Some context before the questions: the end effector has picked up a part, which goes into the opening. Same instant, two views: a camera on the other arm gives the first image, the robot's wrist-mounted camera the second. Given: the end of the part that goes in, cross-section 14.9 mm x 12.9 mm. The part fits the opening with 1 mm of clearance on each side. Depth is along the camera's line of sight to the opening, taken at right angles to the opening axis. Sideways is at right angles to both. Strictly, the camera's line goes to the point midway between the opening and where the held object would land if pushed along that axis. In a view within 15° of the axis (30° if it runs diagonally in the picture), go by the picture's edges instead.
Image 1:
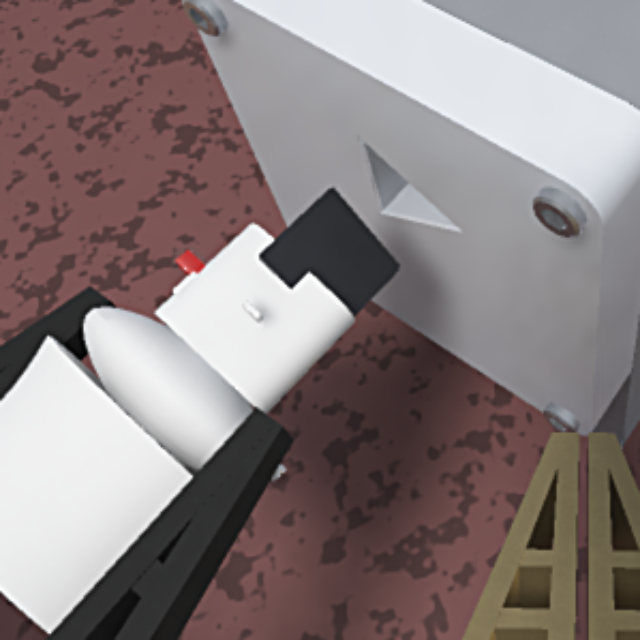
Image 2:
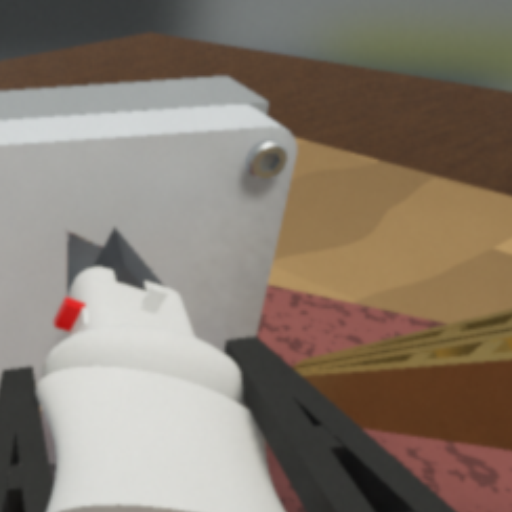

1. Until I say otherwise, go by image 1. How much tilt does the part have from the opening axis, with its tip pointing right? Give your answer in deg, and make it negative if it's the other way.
2

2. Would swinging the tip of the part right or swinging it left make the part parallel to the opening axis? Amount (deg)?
Left, 2°

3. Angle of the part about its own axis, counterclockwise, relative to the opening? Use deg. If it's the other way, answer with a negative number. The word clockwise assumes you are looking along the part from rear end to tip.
-22

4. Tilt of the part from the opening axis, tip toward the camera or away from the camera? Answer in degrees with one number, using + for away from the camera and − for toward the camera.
-6

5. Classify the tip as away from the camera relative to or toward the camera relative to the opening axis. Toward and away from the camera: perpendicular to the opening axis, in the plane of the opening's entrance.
Toward

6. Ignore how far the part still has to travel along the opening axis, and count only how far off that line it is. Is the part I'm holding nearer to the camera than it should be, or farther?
It's nearer than it should be.
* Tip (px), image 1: [354, 223]
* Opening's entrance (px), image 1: [399, 194]
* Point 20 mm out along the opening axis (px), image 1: [302, 299]
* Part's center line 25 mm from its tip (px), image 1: [205, 368]
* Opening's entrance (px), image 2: [95, 274]
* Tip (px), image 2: [117, 268]
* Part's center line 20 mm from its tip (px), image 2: [136, 344]
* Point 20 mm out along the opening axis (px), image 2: [118, 337]
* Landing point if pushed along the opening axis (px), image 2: [106, 241]
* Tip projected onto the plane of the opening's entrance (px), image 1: [402, 172]

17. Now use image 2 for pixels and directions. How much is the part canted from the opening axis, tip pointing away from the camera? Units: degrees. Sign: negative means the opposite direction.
-2
